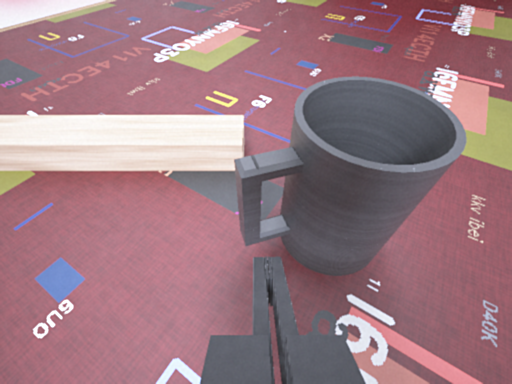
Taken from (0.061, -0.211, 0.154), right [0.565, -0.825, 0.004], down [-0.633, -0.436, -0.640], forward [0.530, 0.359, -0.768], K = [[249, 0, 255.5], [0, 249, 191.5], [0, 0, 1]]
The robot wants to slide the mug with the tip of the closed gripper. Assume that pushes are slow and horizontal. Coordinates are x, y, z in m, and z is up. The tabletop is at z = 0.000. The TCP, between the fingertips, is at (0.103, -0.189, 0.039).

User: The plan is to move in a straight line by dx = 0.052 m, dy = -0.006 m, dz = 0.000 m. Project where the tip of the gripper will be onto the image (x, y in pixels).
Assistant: (323, 203)

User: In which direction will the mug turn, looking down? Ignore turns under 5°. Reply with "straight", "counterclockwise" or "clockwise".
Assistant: straight

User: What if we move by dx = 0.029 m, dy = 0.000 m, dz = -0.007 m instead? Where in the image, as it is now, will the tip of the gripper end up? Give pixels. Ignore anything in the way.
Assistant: (294, 233)

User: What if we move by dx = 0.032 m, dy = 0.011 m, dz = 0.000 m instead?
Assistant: (282, 212)
